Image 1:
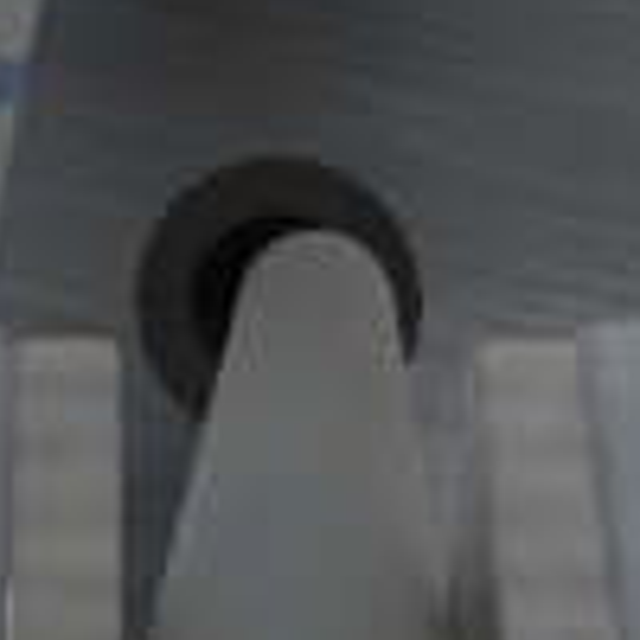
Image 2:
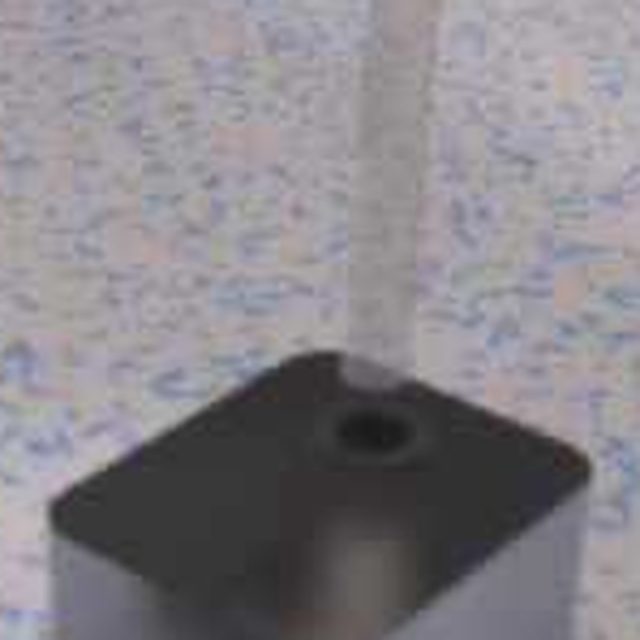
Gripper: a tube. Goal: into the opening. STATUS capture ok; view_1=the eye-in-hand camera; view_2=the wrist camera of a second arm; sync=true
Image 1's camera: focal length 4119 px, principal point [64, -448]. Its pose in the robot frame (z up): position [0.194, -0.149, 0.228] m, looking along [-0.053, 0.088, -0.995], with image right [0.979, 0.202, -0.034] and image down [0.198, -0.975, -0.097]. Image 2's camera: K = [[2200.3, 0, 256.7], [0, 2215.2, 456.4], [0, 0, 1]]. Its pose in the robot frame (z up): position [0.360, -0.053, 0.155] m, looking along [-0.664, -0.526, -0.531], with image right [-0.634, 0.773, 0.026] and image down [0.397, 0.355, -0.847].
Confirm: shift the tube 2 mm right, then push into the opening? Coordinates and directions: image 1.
No. That move goes the wrong way. Move the tube 2 mm left. Then push it straight in.
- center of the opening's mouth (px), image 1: [278, 303]
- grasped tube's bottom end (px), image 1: [316, 307]
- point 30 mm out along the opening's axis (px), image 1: [292, 369]
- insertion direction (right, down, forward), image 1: [0.03, 0.10, 0.99]
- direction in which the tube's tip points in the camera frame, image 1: [0.07, 0.10, 0.99]
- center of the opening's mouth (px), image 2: [373, 431]
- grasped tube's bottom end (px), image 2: [375, 374]
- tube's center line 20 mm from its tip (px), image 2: [389, 189]
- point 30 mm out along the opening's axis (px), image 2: [390, 162]
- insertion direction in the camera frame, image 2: [-0.03, 0.85, 0.53]
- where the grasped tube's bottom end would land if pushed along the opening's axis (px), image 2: [371, 439]
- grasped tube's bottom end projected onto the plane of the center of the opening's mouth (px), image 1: [312, 293]
